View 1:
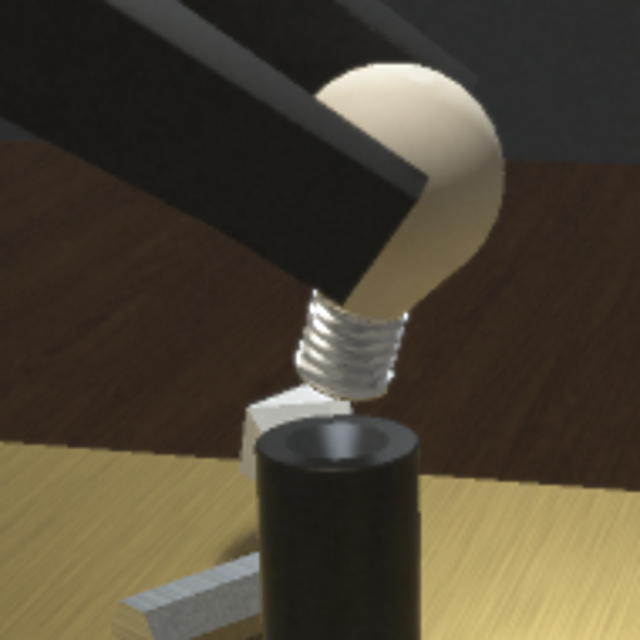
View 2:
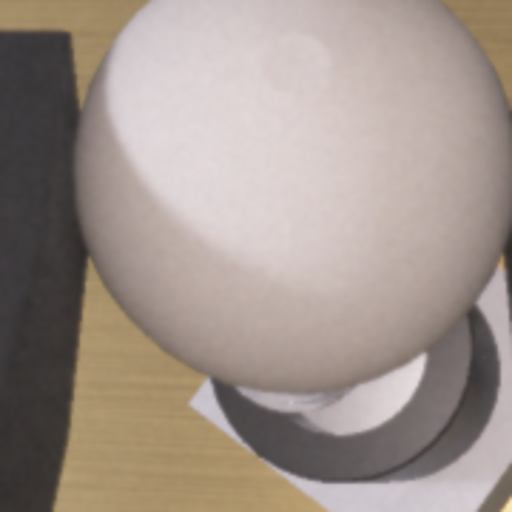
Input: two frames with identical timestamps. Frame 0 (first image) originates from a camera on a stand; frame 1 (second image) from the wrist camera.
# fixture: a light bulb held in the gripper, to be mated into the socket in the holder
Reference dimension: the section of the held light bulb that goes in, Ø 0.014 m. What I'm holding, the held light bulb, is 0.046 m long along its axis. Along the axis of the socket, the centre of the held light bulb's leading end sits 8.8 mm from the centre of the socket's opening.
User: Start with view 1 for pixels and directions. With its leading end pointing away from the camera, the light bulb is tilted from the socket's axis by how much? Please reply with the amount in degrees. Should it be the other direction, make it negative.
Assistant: 13

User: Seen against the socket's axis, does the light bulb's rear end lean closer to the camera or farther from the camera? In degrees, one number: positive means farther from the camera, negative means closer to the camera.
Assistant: -13

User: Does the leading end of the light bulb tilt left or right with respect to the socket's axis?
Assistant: left

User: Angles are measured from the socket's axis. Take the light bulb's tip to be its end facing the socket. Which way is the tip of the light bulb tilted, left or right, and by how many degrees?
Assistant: Left, 14 degrees

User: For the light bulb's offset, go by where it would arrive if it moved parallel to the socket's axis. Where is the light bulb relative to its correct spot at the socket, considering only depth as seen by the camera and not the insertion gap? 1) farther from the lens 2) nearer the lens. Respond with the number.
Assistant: 1

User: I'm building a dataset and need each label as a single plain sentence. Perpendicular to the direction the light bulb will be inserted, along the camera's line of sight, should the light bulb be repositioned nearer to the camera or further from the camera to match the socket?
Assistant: It should be repositioned nearer to the camera.
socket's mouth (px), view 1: (337, 440)
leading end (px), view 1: (341, 377)
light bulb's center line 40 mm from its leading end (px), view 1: (407, 120)
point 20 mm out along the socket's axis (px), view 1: (334, 305)
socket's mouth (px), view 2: (338, 346)
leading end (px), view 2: (295, 336)
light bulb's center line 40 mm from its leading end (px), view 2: (295, 113)
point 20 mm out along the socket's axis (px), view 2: (302, 328)
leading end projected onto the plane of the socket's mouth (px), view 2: (312, 343)
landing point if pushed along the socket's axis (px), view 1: (342, 435)
